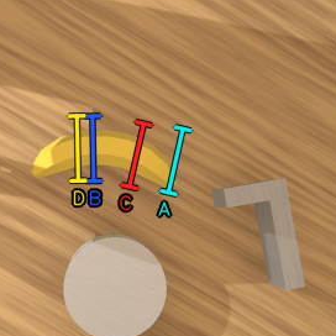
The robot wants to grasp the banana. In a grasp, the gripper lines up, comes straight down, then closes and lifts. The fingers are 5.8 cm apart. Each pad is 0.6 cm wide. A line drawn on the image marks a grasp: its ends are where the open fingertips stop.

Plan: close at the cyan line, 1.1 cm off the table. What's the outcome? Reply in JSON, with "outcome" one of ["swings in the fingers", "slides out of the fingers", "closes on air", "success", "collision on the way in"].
{"outcome": "slides out of the fingers"}
